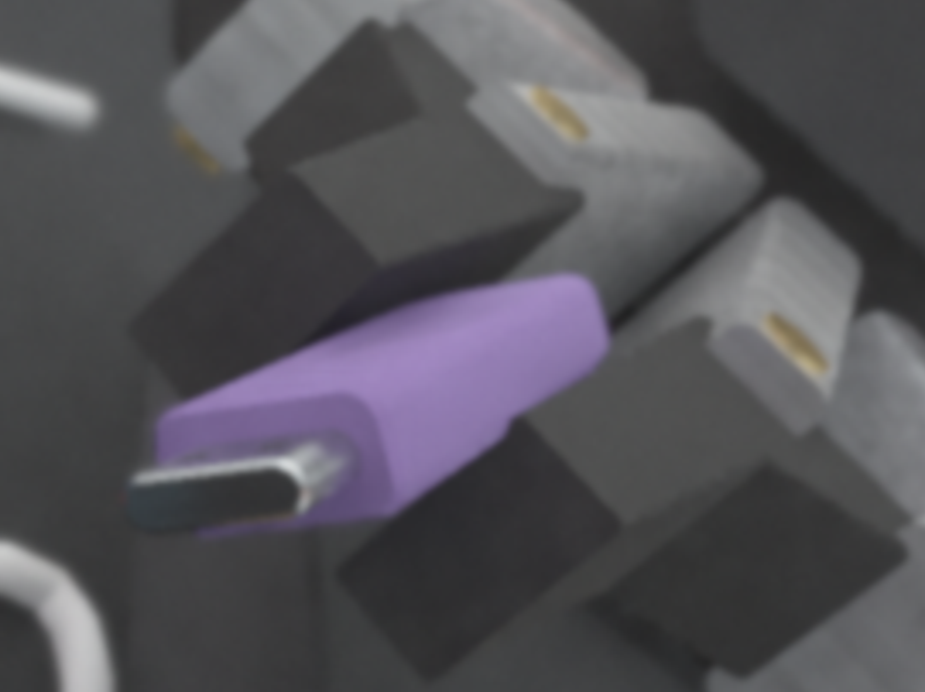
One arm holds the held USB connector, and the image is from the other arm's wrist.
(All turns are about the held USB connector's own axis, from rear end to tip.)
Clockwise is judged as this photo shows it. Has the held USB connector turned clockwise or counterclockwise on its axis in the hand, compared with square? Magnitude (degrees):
30.6 deg clockwise

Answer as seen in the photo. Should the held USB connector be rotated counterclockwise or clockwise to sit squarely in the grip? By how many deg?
30.6 deg counterclockwise

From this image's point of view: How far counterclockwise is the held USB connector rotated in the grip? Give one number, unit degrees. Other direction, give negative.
-30.6

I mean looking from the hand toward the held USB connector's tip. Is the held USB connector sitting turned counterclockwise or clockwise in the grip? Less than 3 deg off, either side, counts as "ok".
counterclockwise
